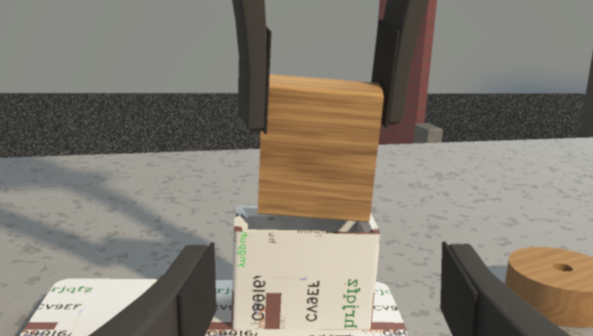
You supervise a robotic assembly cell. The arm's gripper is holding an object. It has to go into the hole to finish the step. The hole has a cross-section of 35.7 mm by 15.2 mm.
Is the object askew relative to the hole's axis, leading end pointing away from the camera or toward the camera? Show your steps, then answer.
If it were straight, the object would be seen about 71° from end-on
It's seen about 64° from end-on
Its back end leans 71 - 64 = 7° toward the camera, so its leading end points away from the camera
Final answer: Away

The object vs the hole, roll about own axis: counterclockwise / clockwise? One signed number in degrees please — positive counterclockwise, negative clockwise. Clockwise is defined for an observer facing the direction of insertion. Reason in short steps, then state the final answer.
Across its leading end, its midline runs from [262, 205] to [366, 213]
Matched to the hole, that would run from [261, 208] to [365, 210]
So it's rolled about 7° clockwise
Final answer: -7

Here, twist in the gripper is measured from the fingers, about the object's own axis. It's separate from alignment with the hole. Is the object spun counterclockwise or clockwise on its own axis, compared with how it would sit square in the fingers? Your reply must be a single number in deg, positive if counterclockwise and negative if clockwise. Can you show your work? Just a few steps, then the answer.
Across its leading end, its midline runs from [262, 205] to [366, 213]
Square in the fingers, that would run from [263, 213] to [362, 205]
So it's rolled about 20° clockwise
Final answer: -20

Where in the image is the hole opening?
[305, 219]

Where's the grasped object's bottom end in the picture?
[314, 209]

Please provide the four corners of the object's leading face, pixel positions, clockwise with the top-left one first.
[264, 197], [365, 205], [367, 222], [259, 214]

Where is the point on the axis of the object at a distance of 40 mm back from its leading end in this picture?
[323, 84]

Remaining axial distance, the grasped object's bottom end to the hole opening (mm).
3.2 mm

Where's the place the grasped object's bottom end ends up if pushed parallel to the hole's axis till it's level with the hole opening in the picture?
[313, 219]
